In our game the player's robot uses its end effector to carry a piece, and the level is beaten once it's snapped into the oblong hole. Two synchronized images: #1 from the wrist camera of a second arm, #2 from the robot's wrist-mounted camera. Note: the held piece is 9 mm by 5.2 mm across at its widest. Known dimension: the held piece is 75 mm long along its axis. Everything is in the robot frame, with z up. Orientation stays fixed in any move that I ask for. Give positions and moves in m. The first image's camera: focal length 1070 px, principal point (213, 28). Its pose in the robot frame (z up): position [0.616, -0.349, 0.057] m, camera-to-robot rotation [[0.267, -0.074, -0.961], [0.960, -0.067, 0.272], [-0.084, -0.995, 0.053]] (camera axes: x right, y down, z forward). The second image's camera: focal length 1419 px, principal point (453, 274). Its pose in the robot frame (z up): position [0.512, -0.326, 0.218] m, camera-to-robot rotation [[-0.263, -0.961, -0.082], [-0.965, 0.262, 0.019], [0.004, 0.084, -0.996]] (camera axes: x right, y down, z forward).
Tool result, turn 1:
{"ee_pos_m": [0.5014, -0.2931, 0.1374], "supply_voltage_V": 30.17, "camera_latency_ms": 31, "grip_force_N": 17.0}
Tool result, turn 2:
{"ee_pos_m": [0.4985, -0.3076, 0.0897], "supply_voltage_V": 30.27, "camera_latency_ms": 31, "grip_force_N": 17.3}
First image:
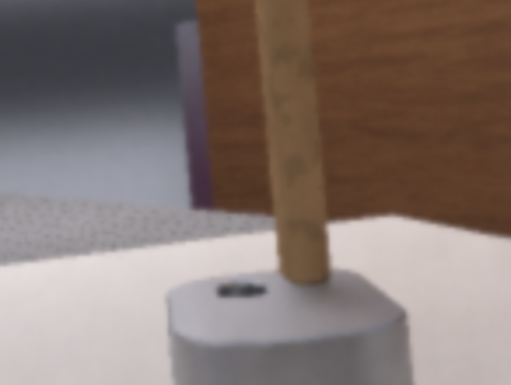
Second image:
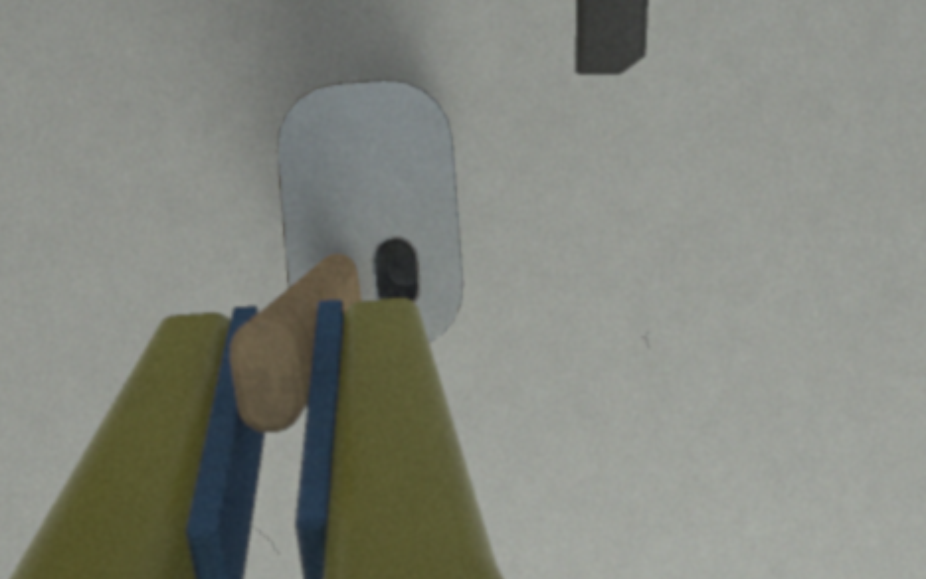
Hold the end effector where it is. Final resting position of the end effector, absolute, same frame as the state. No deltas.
[0.4985, -0.3076, 0.0897]
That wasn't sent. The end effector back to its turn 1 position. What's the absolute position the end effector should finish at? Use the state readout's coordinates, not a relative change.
[0.5014, -0.2931, 0.1374]
